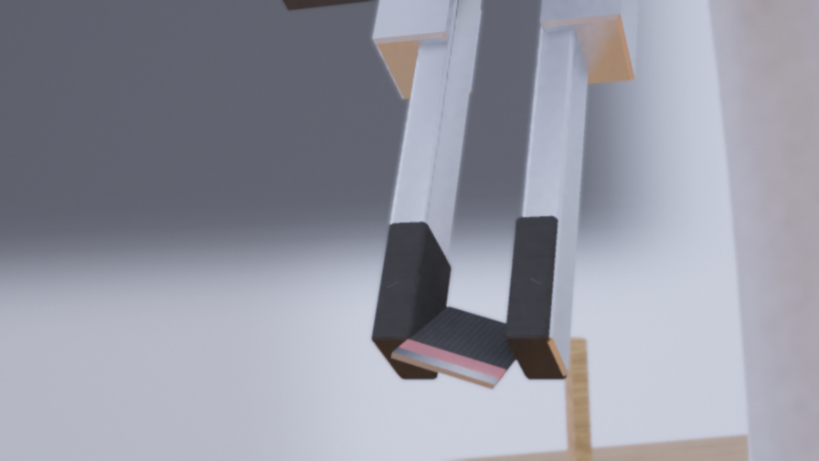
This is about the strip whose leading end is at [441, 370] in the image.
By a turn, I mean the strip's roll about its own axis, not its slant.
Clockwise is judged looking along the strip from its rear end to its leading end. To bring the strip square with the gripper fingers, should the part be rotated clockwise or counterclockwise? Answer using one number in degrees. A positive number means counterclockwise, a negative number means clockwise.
-17.8

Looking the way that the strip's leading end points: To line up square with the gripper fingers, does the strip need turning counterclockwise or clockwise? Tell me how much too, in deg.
Clockwise, 17.8°

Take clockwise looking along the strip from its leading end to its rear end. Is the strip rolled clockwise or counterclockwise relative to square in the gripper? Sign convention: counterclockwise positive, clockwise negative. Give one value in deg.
-17.8

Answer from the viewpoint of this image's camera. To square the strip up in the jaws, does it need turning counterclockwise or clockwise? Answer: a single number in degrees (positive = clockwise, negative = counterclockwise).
-17.8
